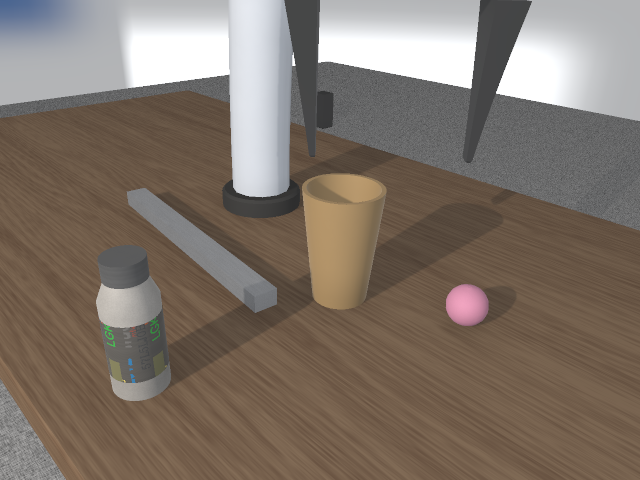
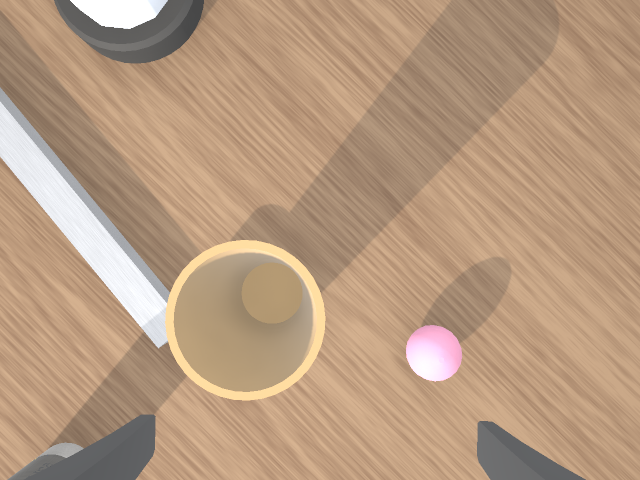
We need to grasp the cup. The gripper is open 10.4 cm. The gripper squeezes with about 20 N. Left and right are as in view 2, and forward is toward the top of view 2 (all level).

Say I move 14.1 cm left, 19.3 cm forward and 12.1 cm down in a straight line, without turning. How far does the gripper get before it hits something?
All the way
